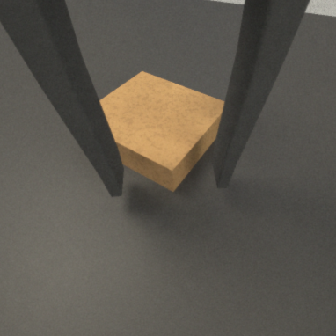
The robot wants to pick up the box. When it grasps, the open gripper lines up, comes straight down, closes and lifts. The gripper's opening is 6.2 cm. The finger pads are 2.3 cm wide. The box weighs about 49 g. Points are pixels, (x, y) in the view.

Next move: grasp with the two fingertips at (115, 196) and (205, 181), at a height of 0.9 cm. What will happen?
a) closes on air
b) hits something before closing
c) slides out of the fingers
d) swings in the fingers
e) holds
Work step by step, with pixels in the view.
Way in: clear.
The fingers overlap it by 1.6 cm from their tips.
They meet a corner or a slope.
That's too steep for friction to hold.
Answer: c
